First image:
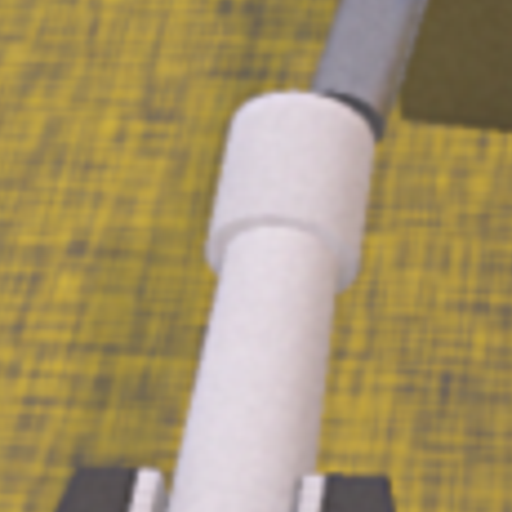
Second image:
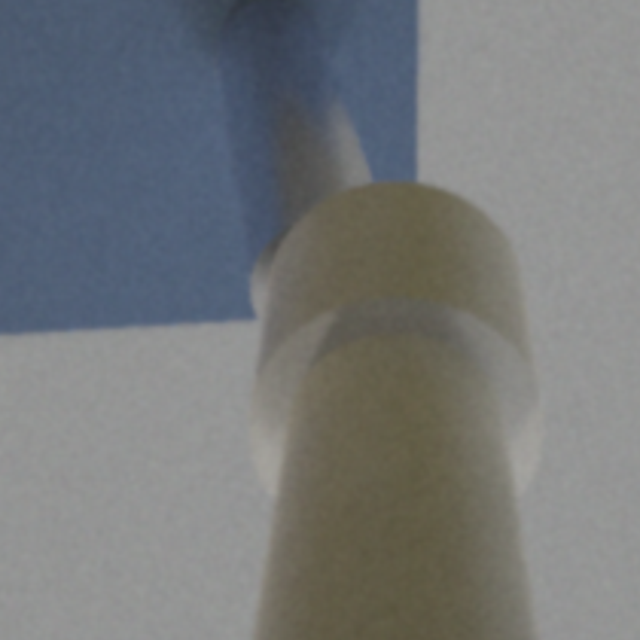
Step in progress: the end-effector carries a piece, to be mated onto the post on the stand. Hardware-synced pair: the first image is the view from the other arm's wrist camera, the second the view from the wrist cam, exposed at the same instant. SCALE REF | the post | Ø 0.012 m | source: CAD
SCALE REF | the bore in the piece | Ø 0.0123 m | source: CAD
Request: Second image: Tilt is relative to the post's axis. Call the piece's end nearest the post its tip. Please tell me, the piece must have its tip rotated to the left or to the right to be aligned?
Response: To the left.
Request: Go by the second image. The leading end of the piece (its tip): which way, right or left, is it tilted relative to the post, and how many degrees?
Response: Right, 7.5°
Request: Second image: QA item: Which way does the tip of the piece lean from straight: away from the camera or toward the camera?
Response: The tip leans 2.0° away from the camera.
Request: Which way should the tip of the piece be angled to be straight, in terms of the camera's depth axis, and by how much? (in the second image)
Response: Toward the camera, 2.0°
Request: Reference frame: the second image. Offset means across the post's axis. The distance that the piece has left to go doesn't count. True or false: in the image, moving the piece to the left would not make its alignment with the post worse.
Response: True
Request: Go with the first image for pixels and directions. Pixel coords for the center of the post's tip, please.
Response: x=343, y=120
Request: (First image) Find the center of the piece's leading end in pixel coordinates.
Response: x=303, y=137
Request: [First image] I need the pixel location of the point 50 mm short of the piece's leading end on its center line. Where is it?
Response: x=247, y=462
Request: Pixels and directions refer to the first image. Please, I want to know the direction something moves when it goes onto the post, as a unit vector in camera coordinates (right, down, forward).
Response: [0.19, -0.73, 0.65]
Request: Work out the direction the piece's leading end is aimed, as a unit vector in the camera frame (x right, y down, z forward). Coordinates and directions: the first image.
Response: [0.06, -0.74, 0.67]
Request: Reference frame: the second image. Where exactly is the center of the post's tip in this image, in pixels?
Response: x=327, y=286
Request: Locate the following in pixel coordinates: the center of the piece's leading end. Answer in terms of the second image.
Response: x=396, y=299
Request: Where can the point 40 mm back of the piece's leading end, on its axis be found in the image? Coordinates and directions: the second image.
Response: x=396, y=595
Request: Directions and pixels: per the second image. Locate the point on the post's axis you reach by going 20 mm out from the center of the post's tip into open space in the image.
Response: x=357, y=407
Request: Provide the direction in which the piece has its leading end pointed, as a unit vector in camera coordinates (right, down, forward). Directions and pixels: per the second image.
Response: [0.00, -0.44, 0.90]
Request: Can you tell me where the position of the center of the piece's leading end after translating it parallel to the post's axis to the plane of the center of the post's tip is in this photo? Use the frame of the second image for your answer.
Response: x=389, y=280
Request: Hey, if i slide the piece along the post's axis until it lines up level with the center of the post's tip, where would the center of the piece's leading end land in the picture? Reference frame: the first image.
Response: x=309, y=117
